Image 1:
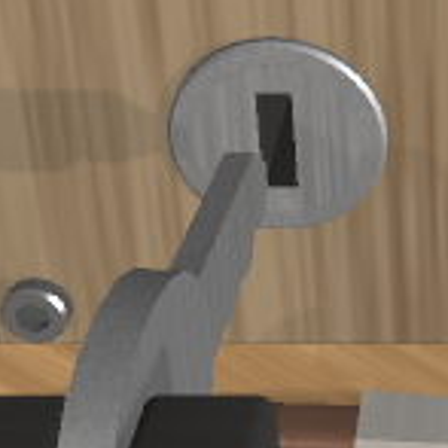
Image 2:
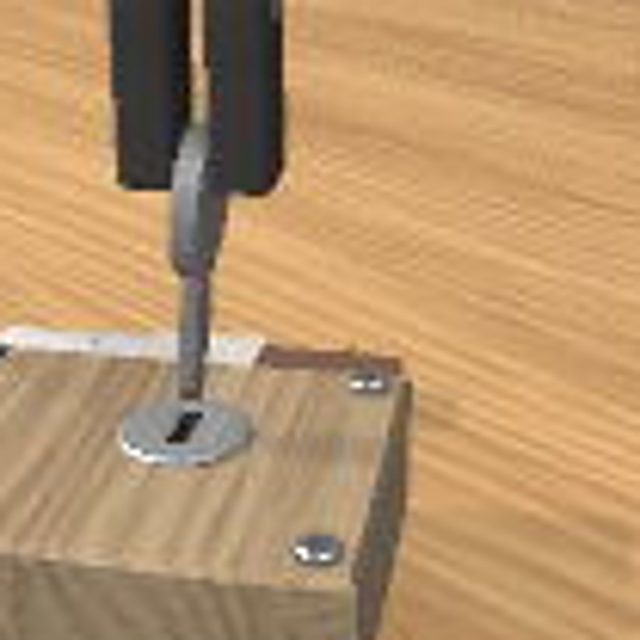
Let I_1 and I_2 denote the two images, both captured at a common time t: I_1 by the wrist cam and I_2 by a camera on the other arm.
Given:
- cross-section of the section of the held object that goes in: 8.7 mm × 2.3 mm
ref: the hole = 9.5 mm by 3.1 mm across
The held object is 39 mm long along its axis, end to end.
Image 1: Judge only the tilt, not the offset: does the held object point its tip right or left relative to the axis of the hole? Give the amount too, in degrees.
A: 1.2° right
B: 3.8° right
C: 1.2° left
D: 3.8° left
B
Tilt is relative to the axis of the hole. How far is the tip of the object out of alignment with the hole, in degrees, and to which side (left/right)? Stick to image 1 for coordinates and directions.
3.8 degrees, right
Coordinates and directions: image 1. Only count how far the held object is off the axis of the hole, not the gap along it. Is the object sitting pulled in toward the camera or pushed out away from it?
Pushed out away from the camera, 0.7 mm.
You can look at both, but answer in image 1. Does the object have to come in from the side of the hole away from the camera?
Yes
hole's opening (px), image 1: x=276, y=140
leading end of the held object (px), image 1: x=253, y=176
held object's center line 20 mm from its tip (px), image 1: x=181, y=342
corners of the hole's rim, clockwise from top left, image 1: x=254, y=92, x=291, y=92, x=298, y=186, x=262, y=186
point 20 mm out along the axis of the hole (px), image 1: x=232, y=291
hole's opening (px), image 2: x=184, y=427
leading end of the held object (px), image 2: x=192, y=396
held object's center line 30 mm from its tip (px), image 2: x=202, y=188
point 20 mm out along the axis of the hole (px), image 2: x=179, y=294
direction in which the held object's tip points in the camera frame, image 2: [-0.05, 0.95, 0.30]
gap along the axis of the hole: 4.8 mm
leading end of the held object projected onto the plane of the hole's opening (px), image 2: x=194, y=427
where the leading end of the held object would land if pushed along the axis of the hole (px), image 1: x=263, y=143
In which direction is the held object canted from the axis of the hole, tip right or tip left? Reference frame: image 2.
left
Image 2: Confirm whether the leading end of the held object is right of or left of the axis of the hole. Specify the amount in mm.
right, 1.3 mm
